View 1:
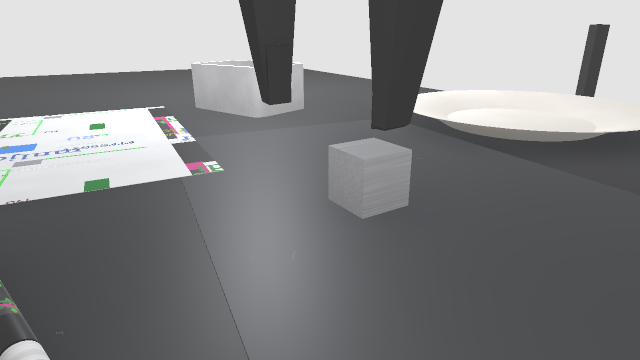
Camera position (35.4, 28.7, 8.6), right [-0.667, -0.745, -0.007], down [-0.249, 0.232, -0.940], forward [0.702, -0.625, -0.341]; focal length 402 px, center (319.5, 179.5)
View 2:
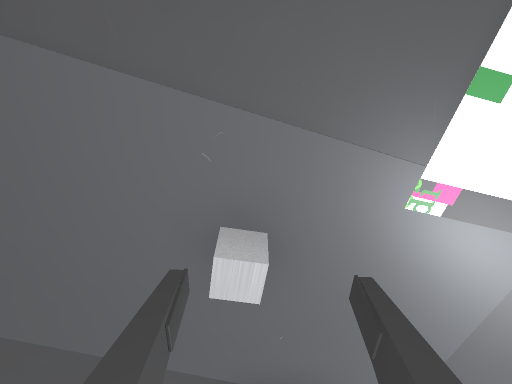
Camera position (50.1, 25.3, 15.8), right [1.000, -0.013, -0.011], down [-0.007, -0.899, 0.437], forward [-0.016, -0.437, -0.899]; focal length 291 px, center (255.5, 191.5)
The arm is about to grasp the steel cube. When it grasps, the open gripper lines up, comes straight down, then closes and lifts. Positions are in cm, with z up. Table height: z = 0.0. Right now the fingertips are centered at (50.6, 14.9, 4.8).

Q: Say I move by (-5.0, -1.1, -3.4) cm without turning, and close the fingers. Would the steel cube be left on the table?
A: Yes.

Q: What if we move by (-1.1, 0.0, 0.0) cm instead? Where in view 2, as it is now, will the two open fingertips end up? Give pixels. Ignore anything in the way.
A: (166, 280) and (329, 286)

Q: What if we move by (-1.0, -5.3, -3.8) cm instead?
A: (194, 300) and (310, 305)

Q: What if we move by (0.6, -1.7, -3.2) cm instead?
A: (213, 264) and (343, 269)

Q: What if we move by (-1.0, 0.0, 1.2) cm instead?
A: (161, 298) and (336, 305)

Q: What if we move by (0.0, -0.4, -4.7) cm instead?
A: (205, 233) and (330, 238)

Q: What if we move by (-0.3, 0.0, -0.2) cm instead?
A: (183, 277) and (344, 283)

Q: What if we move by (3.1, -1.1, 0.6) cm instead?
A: (250, 305) and (414, 311)
